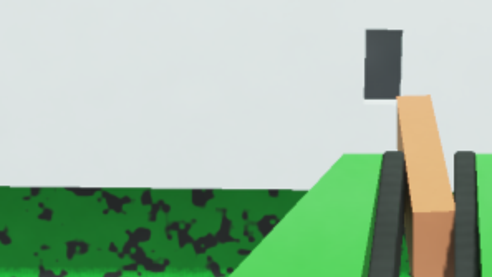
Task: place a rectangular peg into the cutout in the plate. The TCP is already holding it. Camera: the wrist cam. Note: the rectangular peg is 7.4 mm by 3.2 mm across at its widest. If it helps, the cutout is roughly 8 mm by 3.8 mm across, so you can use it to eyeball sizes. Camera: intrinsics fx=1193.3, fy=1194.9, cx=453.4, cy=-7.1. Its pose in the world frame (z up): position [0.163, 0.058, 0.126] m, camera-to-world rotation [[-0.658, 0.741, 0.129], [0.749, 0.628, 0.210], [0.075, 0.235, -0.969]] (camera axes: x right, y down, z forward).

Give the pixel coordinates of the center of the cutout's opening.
(383,67)
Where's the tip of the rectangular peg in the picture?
(413,132)
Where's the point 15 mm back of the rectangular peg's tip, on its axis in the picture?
(425,202)
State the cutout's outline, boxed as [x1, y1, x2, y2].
[363, 28, 403, 105]
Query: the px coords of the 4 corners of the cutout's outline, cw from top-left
(365,28), (403,29), (400,105), (363,104)
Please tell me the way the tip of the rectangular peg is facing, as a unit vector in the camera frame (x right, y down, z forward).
[-0.10, -0.27, 0.96]
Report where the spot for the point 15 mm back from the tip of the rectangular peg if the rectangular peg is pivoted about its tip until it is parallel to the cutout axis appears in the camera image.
(421,196)
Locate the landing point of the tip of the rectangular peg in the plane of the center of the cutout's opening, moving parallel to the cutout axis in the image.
(409,96)
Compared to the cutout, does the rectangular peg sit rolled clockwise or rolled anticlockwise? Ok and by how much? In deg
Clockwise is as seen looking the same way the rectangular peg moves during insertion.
Anticlockwise, 3 degrees
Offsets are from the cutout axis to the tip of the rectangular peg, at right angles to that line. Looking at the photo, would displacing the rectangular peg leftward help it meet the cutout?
Yes
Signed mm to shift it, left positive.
2.4 mm
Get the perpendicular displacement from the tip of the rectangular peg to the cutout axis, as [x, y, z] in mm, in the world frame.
[-0.7, -4.1, 0.0]
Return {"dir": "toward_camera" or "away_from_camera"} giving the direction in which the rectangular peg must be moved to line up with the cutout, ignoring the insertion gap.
{"dir": "toward_camera"}
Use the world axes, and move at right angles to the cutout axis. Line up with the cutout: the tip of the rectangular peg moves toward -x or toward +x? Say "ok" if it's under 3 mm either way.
ok
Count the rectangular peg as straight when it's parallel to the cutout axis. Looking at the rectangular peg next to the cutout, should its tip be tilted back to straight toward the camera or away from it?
Its tip should be tilted back away from the camera.
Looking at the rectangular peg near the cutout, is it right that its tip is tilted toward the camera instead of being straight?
Yes
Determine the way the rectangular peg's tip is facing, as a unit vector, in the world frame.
[-0.01, -0.04, -1.00]
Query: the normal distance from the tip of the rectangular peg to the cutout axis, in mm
4.2 mm
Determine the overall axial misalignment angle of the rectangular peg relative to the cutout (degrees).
2 degrees
